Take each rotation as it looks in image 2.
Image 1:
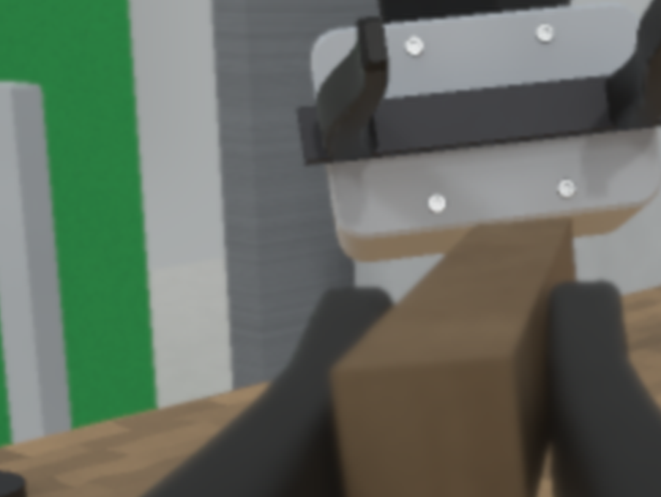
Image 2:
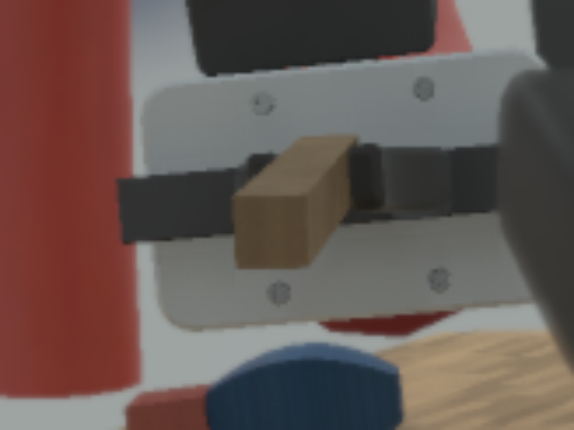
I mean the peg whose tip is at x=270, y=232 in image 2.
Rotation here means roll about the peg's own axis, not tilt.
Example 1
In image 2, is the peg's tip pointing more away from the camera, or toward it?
toward
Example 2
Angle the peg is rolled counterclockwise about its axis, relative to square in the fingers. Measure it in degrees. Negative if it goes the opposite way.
-3
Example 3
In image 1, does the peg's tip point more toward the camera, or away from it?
away
